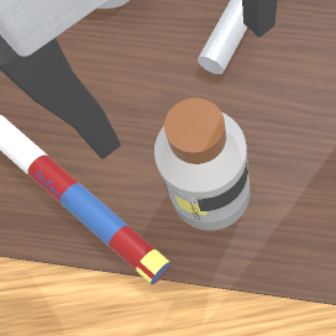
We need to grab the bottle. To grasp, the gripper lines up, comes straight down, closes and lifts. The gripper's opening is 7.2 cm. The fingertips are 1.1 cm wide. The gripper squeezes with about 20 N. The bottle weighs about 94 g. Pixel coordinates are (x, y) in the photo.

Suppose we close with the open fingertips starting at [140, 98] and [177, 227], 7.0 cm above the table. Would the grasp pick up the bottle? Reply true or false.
false
